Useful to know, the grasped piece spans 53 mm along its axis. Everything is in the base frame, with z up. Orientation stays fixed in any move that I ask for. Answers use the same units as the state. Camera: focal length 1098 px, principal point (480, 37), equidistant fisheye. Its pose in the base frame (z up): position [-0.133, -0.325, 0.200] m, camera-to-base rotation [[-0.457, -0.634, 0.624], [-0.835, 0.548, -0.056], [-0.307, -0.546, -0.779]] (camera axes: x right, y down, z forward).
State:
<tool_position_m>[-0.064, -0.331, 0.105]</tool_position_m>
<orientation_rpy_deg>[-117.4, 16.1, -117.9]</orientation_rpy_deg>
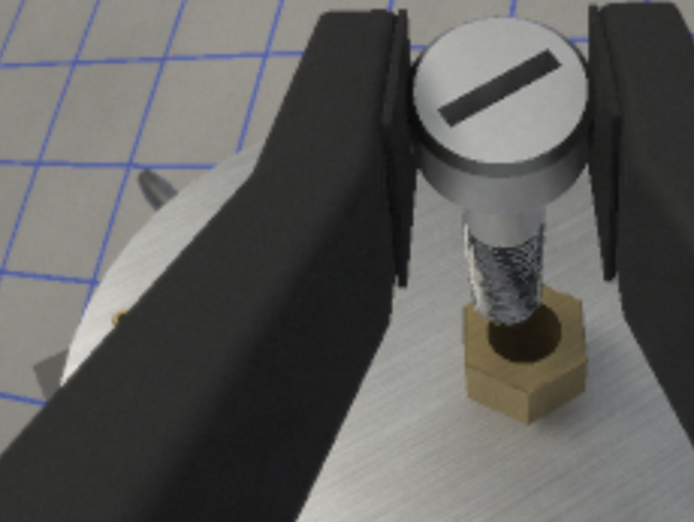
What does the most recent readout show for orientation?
[-117.4, 16.1, -117.9]

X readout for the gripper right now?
-0.064 m

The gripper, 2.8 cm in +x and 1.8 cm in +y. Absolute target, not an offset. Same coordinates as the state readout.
[-0.036, -0.313, 0.105]
